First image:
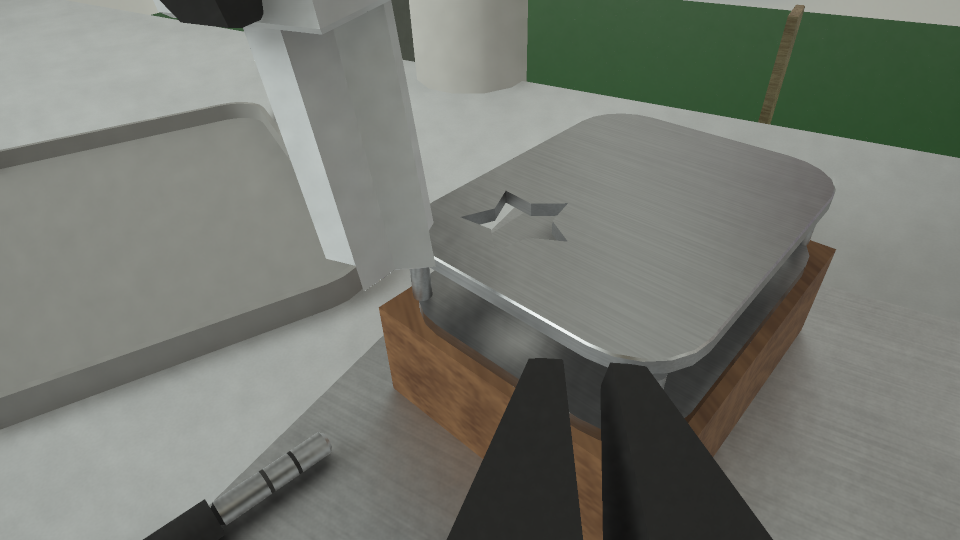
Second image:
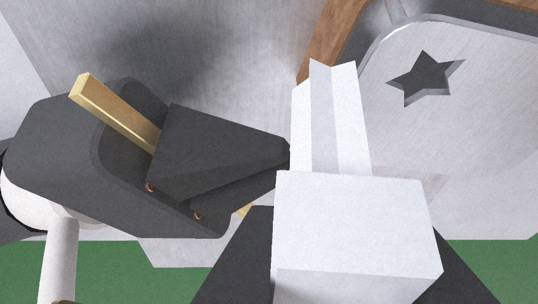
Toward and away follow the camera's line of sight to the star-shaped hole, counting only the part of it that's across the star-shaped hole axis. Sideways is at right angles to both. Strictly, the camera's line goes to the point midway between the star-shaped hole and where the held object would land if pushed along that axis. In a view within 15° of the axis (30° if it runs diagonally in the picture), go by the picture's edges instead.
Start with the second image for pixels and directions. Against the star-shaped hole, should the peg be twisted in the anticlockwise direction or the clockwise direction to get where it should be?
clockwise
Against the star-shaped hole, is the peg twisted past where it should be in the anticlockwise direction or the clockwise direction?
anticlockwise
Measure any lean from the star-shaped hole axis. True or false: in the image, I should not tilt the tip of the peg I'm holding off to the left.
False
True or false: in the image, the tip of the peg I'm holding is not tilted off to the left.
True
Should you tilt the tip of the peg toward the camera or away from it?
toward
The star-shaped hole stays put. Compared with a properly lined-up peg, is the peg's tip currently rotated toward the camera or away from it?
The tip is rotated 4° away from the camera.
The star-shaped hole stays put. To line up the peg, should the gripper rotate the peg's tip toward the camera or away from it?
Rotate the tip 4° toward the camera.
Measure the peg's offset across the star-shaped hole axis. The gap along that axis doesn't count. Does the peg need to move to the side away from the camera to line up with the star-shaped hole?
Yes
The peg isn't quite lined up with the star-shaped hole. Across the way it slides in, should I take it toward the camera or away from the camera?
away
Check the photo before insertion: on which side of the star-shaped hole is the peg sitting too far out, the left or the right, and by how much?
The left, 29.5 mm
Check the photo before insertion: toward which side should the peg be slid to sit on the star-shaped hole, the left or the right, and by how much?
The right, 29.5 mm
